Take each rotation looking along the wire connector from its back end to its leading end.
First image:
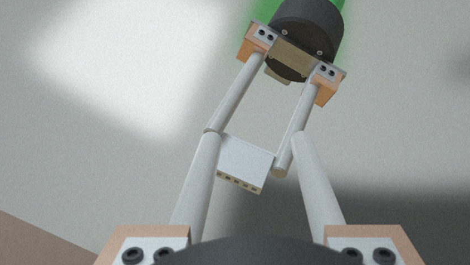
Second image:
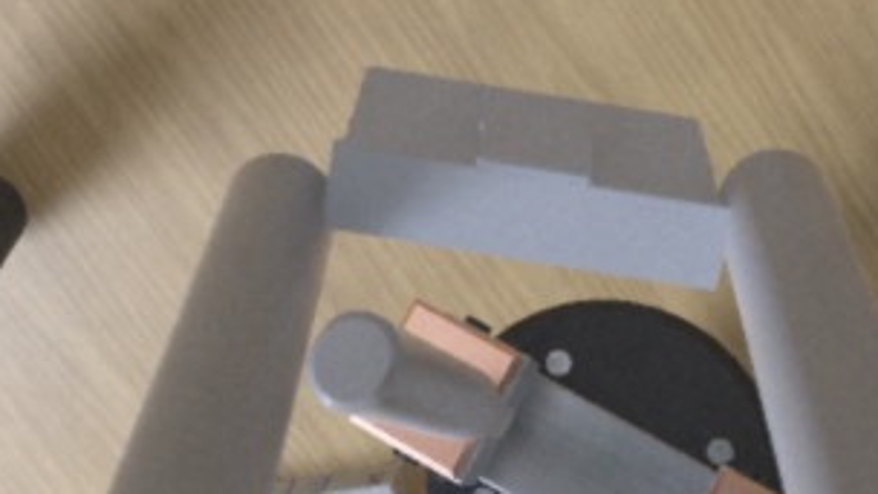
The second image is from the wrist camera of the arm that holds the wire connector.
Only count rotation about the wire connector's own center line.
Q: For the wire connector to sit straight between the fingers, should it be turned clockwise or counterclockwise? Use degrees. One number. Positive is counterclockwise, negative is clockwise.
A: 10.0
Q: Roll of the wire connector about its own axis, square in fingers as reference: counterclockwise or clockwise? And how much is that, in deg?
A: 10.0° clockwise
